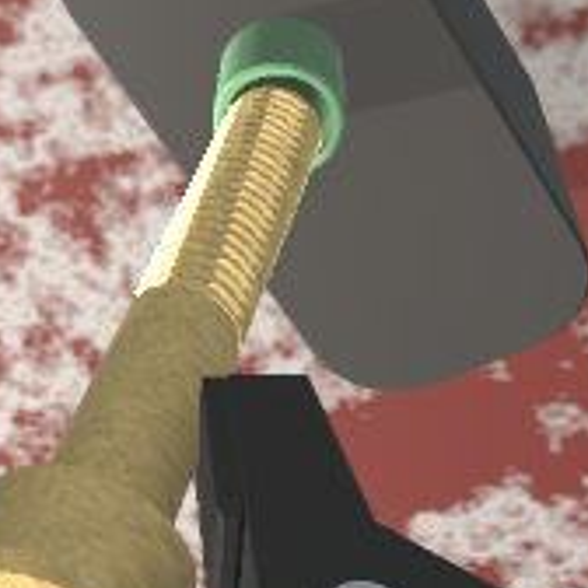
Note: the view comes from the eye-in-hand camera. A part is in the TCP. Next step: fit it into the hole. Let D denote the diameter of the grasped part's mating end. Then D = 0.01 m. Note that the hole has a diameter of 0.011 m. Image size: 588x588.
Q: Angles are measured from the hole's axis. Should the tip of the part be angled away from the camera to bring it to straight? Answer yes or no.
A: yes
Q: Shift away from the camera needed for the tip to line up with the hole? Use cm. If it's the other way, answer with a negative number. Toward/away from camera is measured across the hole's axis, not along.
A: 0.0
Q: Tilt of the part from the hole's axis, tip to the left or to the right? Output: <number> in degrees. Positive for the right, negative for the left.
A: 11
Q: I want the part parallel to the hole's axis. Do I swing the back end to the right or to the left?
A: Right
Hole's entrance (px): (278, 122)
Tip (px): (275, 126)
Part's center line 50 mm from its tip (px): (115, 482)
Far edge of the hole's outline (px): (275, 169)
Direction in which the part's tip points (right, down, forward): [0.35, -0.50, 0.79]
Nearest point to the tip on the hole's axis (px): (278, 127)
